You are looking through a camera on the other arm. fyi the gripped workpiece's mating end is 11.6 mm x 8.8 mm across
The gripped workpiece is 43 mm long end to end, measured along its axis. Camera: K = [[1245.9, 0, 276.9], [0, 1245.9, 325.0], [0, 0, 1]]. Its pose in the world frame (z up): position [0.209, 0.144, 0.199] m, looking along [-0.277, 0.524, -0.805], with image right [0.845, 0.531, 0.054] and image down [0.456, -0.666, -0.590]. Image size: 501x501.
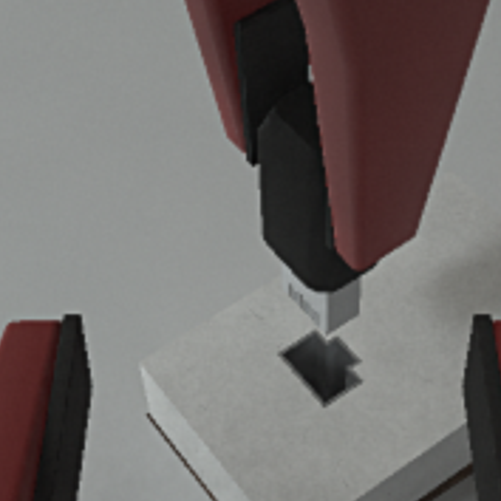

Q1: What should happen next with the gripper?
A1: It's lined up and straight, so slide it straight in.
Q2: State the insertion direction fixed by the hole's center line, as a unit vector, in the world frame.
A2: [0.03, 0.09, -1.00]
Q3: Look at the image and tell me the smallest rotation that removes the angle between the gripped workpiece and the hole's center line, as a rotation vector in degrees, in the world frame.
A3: [0, 0, 0]
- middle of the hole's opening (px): [320, 367]
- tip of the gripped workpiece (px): [320, 301]
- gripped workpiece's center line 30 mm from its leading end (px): [321, 180]
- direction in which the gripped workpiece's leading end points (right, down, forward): [0.02, 0.55, 0.84]
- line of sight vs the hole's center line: 31°
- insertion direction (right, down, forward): [0.02, 0.54, 0.84]
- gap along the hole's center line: 20.4 mm
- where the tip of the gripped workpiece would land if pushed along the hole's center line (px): [319, 368]
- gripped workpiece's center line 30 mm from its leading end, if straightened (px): [321, 180]
